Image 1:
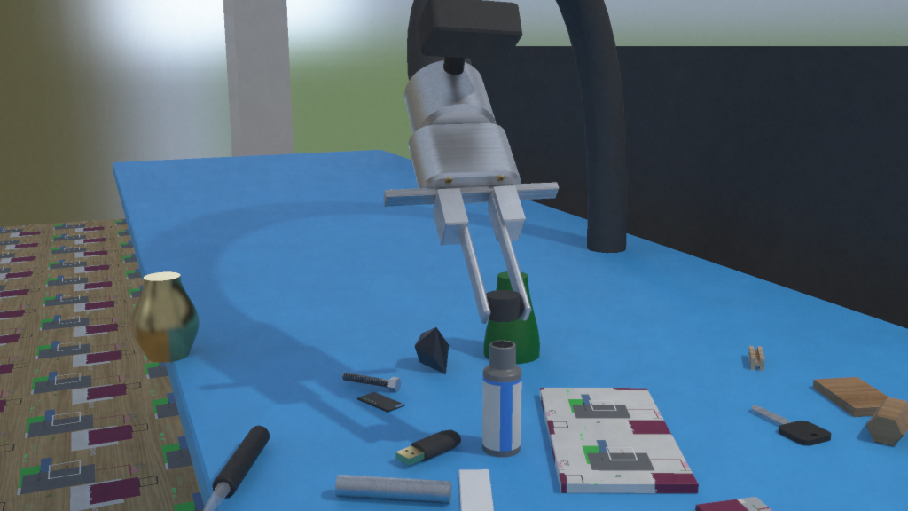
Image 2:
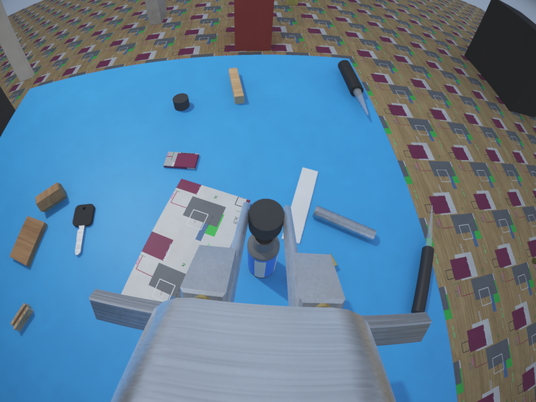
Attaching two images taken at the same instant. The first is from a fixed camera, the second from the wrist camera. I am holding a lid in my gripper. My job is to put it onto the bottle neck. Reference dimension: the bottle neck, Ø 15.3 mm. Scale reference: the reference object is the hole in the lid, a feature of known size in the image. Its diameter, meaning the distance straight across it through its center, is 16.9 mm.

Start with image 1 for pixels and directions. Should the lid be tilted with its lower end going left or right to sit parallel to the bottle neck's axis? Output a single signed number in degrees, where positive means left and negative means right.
0.2
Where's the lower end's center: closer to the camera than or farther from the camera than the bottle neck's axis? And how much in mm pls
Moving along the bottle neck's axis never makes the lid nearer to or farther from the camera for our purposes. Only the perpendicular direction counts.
0.3 mm farther
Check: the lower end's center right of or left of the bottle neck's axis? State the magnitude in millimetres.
0.1 mm left
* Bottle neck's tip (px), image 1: [502, 344]
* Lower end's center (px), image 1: [502, 317]
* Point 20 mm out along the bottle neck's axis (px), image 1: [503, 311]
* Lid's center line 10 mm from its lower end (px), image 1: [502, 300]
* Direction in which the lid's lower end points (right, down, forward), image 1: [0.00, 0.97, 0.23]
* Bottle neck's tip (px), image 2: [264, 235]
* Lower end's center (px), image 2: [265, 224]
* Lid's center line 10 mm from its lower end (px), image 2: [266, 217]
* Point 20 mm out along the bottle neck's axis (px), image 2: [265, 221]
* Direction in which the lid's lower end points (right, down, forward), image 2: [-0.06, 0.51, 0.86]
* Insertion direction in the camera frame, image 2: [-0.05, 0.51, 0.86]
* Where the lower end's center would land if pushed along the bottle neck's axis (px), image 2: [264, 235]
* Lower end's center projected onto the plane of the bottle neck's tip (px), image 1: [502, 344]
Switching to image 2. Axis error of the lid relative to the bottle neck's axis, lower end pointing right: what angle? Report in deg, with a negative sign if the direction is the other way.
-0.2
